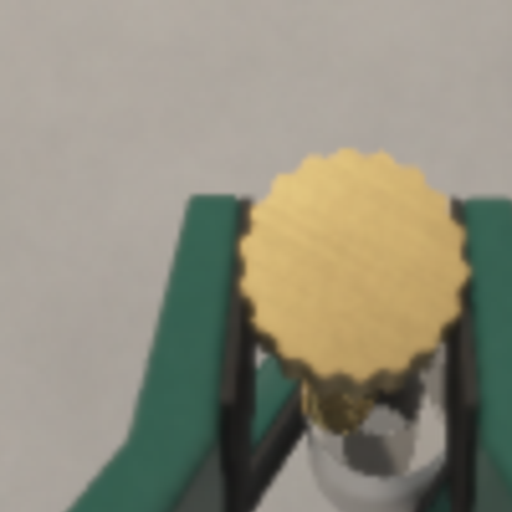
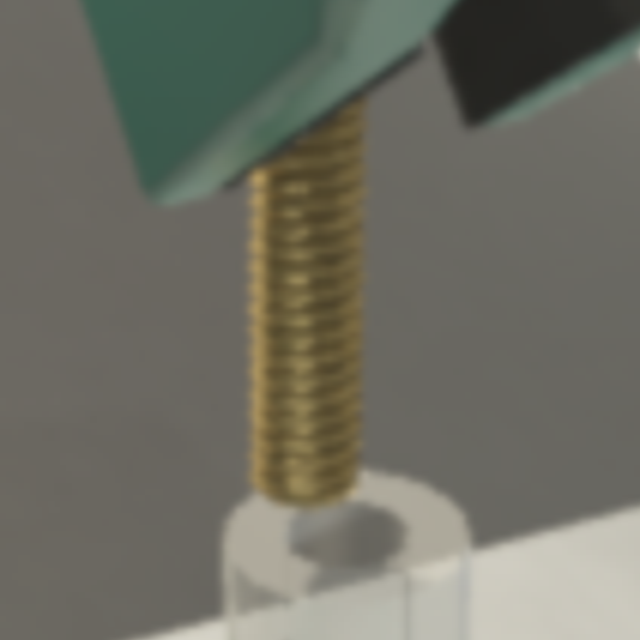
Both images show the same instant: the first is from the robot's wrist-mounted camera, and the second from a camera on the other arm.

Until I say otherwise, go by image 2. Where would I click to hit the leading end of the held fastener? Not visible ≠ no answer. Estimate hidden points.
[306, 484]
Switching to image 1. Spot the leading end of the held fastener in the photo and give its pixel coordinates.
[339, 399]
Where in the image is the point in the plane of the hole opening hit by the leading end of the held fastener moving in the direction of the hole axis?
[339, 411]
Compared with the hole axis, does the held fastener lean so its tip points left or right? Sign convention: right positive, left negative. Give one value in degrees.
-1.5
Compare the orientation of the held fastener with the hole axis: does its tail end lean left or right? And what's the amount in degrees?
right, 1.5°
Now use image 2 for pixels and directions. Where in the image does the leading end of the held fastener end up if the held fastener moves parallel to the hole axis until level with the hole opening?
[307, 569]
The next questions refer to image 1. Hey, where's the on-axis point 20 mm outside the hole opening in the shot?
[386, 350]
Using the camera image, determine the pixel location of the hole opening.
[383, 390]
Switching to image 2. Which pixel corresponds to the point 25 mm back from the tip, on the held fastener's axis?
[309, 157]
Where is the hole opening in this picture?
[347, 534]
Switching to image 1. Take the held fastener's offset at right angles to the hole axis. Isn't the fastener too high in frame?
No
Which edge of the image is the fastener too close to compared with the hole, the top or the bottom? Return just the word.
bottom
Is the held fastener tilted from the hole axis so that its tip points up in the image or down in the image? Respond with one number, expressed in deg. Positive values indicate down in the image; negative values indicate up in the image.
-0.1
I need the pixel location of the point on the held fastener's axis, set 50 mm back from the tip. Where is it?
[351, 279]
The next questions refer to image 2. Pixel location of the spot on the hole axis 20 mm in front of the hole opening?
[345, 291]
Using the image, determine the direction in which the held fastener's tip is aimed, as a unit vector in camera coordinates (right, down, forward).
[-0.02, 0.95, 0.32]
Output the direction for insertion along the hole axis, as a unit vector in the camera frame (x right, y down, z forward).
[0.01, 0.94, 0.33]
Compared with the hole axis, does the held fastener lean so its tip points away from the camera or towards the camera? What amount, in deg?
towards, 0.7°
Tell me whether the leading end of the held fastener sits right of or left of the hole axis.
left
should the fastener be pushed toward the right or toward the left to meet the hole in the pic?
toward the right
